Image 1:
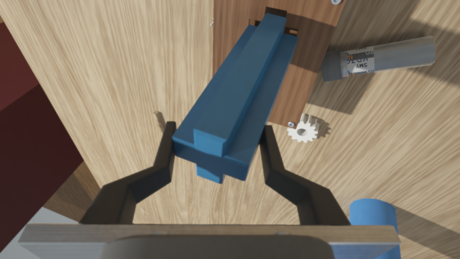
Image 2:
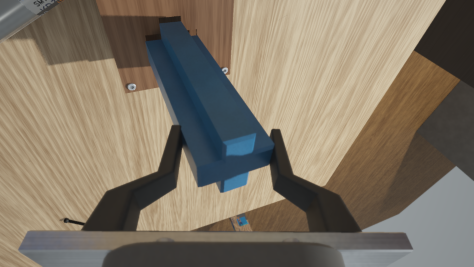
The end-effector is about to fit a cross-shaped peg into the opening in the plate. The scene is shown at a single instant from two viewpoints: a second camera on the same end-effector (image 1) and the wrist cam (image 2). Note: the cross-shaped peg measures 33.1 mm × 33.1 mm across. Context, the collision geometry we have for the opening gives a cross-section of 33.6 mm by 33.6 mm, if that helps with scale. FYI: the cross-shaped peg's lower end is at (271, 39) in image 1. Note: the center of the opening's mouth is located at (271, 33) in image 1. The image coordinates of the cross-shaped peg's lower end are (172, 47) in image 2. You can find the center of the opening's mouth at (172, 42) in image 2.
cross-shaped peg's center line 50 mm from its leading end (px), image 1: (248, 83)
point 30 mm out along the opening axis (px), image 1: (260, 55)
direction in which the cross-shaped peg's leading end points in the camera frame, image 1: [0.35, -0.70, 0.62]
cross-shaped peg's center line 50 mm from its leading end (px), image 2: (196, 90)
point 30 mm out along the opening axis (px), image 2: (184, 66)
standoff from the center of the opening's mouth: 7 mm
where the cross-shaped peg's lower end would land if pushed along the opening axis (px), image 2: (170, 42)
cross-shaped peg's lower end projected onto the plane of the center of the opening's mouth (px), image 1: (273, 34)
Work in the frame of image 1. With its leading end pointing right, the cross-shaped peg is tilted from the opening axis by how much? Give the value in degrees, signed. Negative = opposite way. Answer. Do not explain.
1.1
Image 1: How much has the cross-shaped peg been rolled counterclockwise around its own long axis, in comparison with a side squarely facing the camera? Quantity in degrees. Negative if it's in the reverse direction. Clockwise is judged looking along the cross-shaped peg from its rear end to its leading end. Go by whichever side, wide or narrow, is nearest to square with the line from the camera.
14.0
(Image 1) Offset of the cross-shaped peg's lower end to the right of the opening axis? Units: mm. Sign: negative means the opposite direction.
2
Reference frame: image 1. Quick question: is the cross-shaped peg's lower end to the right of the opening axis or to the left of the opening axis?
right
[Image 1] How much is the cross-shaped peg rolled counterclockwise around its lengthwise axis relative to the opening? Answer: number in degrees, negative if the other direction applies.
-1.2
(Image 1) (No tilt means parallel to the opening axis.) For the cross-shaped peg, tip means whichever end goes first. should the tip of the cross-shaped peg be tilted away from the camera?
yes
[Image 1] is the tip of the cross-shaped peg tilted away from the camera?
no
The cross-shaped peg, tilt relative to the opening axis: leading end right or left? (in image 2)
left
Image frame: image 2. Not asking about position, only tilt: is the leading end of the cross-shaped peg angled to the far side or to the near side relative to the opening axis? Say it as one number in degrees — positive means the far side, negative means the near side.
1.1
